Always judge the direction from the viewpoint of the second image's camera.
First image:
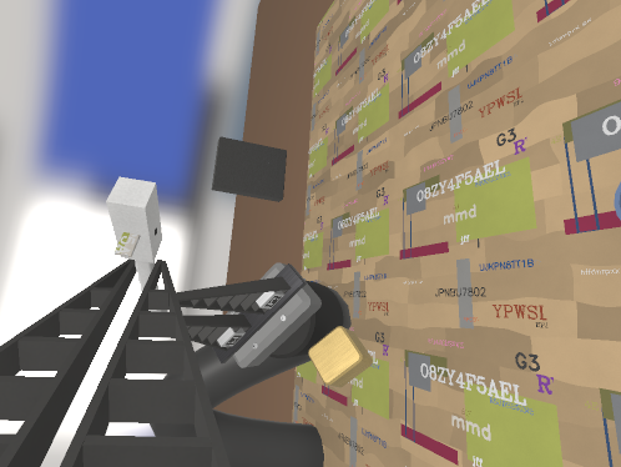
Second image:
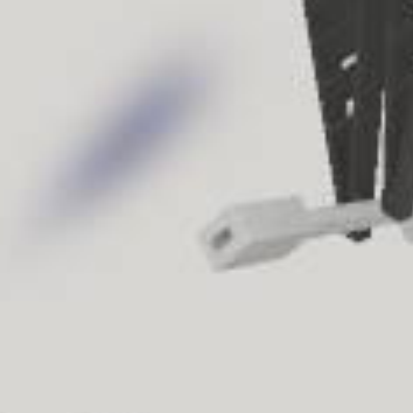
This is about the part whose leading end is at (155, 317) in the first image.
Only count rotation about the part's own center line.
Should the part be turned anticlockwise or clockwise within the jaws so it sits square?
Clockwise

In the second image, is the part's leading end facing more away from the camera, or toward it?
Toward
